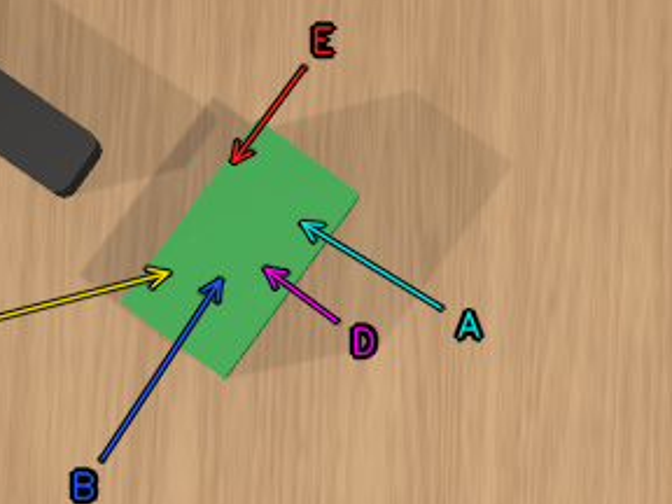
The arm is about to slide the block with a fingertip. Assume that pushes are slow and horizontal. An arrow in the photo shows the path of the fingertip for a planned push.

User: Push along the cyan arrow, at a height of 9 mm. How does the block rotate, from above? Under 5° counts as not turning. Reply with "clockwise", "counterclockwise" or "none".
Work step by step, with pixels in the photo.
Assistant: The push goes from (441, 308) to (302, 223).
In the photo, it goes mostly left.
The center of mass is at (241, 250).
The push's line passes above the center of mass.
Pushing left, above the center of mass, turns it counterclockwise.
Answer: counterclockwise
